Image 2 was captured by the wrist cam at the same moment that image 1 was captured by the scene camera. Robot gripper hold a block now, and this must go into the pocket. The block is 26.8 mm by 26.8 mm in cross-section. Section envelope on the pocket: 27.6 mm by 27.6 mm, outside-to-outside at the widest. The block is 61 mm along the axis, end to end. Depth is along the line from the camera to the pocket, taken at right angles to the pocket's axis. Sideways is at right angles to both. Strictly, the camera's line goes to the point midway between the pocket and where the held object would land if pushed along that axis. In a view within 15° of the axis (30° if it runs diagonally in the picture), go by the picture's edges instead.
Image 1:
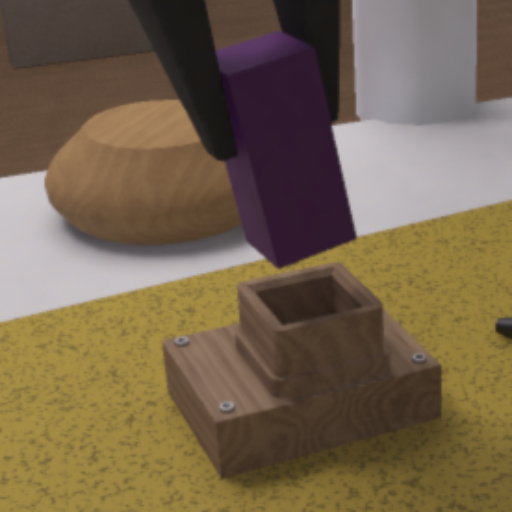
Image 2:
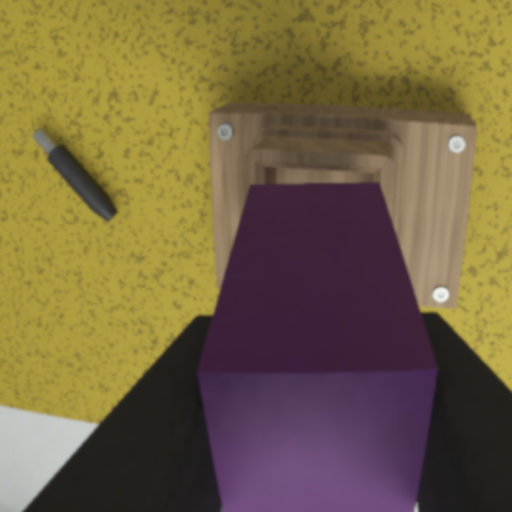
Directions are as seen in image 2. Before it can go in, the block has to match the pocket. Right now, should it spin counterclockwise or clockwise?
clockwise
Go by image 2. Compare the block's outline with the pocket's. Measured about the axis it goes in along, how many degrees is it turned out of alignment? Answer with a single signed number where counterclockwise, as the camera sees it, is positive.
+1.6 degrees
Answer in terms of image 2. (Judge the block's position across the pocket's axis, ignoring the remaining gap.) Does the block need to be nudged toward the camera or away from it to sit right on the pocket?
Away from it
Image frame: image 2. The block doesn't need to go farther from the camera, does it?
Yes, it does.
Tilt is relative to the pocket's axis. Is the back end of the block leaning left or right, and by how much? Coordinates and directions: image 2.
Right, 9.9°
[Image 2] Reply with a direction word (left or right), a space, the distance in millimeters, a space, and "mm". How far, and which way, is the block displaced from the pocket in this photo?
right 2 mm
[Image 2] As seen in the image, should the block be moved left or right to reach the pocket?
Left
